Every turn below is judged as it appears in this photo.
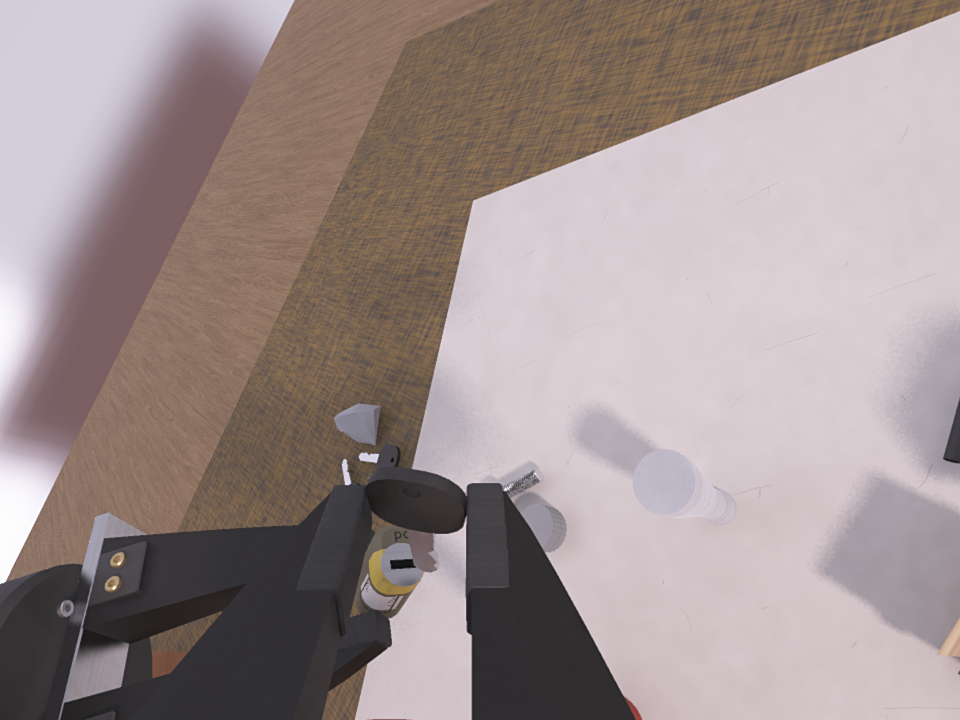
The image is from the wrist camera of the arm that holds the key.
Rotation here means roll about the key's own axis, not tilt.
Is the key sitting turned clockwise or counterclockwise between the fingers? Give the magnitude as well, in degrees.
12° clockwise
